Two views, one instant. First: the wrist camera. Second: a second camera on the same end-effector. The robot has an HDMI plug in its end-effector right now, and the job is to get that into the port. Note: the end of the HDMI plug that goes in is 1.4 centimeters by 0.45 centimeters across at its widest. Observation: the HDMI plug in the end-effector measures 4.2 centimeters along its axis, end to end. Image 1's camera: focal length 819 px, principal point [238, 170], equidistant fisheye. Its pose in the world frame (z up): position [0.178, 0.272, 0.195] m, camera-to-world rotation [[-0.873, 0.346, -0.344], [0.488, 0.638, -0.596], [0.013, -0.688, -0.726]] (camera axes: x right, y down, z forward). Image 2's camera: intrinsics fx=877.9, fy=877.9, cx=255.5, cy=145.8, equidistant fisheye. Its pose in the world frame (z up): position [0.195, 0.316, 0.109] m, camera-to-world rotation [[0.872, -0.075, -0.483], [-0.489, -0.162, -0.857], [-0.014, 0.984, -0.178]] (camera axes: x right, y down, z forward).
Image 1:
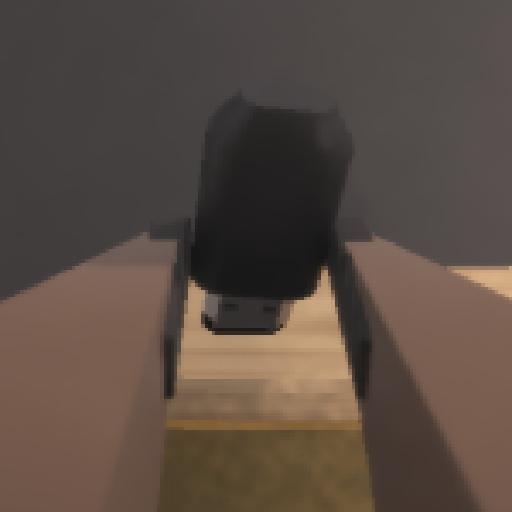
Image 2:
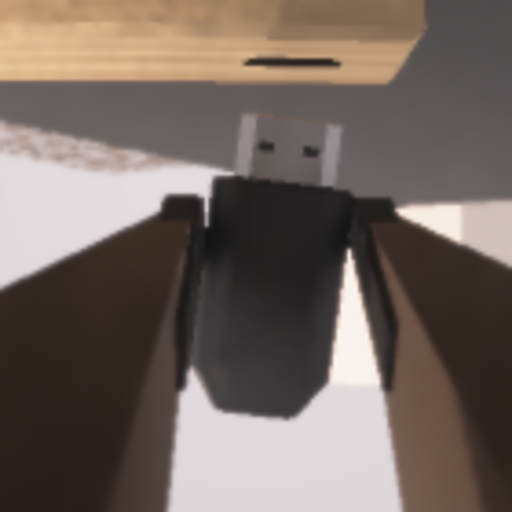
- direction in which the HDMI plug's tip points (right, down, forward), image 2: [0.12, -0.99, 0.01]
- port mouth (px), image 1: [243, 322]

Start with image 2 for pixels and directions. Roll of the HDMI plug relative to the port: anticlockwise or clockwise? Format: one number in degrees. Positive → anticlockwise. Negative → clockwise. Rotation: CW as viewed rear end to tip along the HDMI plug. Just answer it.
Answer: 0
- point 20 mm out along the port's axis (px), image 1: [245, 253]
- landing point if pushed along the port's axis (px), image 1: [245, 346]
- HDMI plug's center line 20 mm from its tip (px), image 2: [274, 260]
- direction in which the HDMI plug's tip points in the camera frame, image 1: [-0.12, 0.79, 0.60]
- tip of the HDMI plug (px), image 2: [292, 119]
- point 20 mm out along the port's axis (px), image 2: [292, 197]

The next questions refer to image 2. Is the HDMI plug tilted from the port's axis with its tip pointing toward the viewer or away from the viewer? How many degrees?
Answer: 9 degrees toward

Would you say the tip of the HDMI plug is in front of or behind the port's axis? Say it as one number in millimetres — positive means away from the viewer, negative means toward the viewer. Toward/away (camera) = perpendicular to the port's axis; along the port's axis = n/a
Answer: -5

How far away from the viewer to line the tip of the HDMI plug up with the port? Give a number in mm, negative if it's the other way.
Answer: 5
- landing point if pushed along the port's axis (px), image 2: [292, 53]

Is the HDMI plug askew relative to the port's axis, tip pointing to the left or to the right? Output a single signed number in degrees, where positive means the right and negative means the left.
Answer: 7

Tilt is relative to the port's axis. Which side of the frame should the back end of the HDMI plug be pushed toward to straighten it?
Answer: Right
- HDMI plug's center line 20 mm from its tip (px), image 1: [264, 223]
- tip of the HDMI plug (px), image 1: [246, 315]
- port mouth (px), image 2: [292, 62]

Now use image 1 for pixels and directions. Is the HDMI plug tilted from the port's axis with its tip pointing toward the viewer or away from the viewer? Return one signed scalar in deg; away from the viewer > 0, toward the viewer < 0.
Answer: -10

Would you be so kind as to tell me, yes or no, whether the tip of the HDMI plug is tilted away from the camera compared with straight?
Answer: No
